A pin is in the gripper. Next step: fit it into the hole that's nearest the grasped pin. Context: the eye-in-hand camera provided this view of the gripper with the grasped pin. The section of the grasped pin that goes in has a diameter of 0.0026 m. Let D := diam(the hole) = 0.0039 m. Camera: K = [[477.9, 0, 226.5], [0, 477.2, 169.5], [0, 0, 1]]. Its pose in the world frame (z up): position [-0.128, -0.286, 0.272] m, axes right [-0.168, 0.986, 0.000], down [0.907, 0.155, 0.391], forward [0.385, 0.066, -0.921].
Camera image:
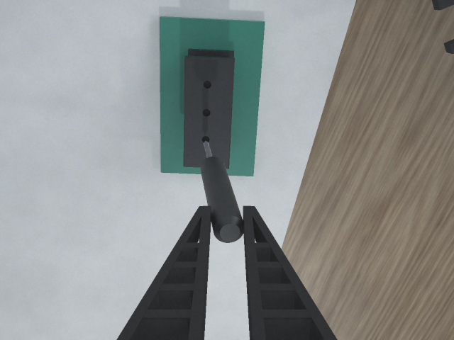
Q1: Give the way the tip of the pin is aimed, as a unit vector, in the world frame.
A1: [-0.01, -0.14, -0.99]

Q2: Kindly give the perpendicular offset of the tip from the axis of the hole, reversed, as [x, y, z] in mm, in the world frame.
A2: [0.0, 0.0, 0.0]

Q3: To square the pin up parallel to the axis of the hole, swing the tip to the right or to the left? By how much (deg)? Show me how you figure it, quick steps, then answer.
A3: Tip at [205, 141]
50 mm back along its center line: [217, 184]
If it were straight, that would be at [200, 181]
The difference has a component of 17.0 px to the right
At about 2.42 px/mm, that's 17.0 / 2.42 = 7.0 mm
Its tail end leans asin(7.0 / 50) = 8° that way, so its tip points to the left
So: Right, 8°

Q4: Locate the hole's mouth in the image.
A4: [205, 139]

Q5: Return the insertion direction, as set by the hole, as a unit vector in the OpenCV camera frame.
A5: [0.00, -0.39, 0.92]

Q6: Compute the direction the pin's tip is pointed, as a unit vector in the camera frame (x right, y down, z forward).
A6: [-0.14, -0.42, 0.90]

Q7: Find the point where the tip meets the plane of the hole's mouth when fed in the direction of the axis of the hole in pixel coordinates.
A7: [205, 139]
